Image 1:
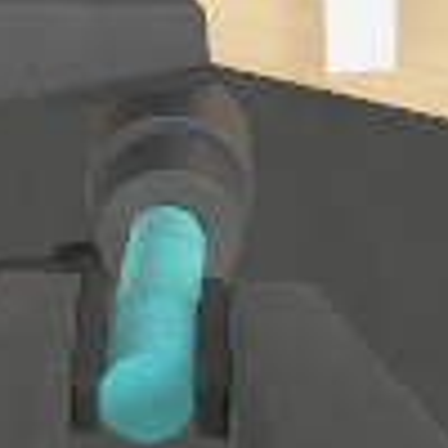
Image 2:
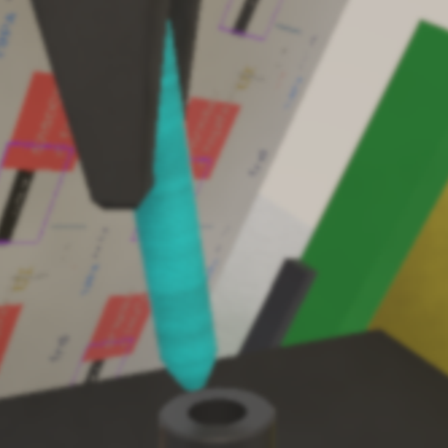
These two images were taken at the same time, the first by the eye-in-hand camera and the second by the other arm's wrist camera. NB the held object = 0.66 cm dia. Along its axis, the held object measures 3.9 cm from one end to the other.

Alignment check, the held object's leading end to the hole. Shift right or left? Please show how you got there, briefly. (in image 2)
Tip at (194, 384), hole at (217, 411)
Gap along the axis ≈ 3.4 mm
Pushed straight in, it lands at (195, 411)
Its miss has a component of 22.2 px left
Scale that way ≈ 8.77 px/mm
Offset = 22.2 / 8.77 = 2.5 mm
=> right
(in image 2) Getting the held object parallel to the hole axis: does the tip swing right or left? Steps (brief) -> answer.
Tip at (194, 384)
20 mm back along its center line: (165, 211)
If it were straight, that would be at (186, 208)
The difference has a component of 21.5 px left
At about 9.75 px/mm, that's 21.5 / 9.75 = 2.2 mm
Its rear end leans asin(2.2 / 20) = 6° that way, so its tip points right
=> left
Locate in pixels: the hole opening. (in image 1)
(168, 239)
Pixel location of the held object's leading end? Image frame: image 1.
(168, 228)
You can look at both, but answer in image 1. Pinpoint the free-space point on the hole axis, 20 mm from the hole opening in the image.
(166, 339)
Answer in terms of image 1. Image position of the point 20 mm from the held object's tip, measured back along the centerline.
(158, 305)
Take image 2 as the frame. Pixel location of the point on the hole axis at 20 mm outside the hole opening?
(212, 240)
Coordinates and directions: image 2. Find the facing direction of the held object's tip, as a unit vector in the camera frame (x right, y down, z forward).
[0.13, 0.83, 0.54]
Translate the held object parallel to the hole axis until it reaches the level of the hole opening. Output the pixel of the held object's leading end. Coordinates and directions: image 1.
(168, 213)
